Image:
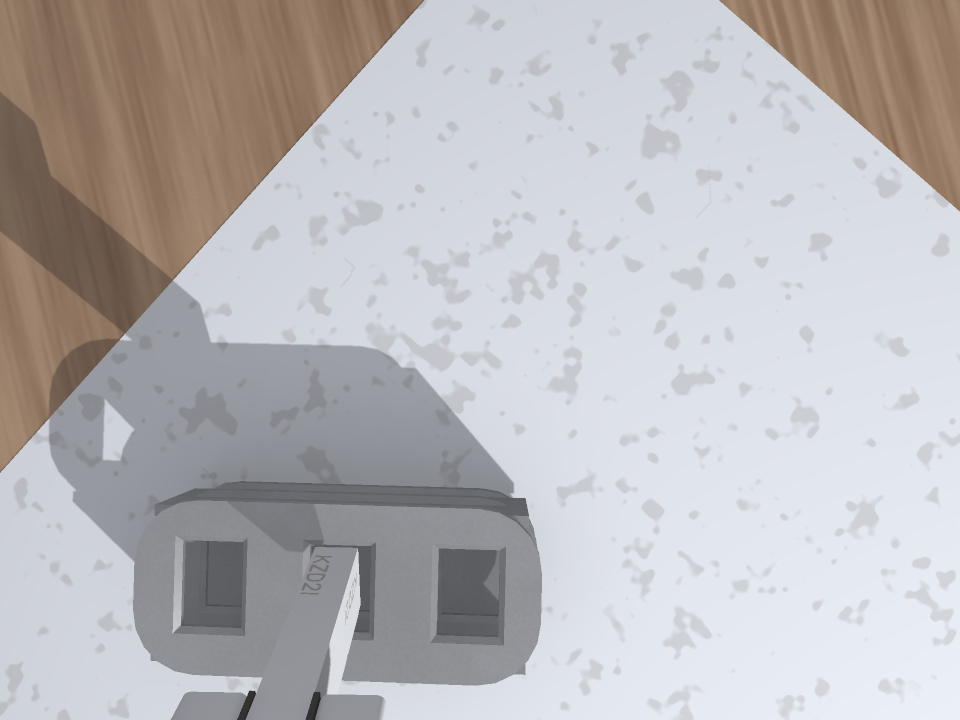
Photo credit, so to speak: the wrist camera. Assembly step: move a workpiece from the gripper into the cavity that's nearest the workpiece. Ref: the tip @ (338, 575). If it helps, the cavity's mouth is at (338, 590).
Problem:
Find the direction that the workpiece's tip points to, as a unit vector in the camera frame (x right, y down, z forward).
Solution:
[0.00, -0.32, 0.95]
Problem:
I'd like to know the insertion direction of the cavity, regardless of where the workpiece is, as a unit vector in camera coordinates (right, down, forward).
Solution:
[0.03, 0.01, 1.00]
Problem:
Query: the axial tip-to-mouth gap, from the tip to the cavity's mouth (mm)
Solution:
9.8 mm
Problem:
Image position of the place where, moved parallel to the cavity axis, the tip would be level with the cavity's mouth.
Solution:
(347, 563)
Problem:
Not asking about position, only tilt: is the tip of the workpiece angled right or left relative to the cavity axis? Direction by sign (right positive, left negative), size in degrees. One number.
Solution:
-1.3
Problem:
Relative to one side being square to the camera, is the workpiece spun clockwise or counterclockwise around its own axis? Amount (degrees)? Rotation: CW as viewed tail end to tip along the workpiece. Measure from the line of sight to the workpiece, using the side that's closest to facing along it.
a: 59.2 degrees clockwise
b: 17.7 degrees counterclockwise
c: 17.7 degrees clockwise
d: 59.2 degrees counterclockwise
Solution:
b
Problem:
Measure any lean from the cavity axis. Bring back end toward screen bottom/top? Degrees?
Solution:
Toward screen top, 19.1°
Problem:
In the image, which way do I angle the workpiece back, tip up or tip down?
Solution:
Tip down
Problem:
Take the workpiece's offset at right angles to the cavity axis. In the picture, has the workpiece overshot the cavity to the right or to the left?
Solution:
It has overshot to the right.
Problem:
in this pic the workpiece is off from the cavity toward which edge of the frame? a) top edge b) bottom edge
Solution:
a
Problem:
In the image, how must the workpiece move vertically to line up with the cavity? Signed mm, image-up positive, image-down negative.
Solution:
-6.6 mm
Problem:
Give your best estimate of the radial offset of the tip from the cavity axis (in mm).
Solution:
7.1 mm
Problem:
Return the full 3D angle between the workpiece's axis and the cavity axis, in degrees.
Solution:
19.2 degrees
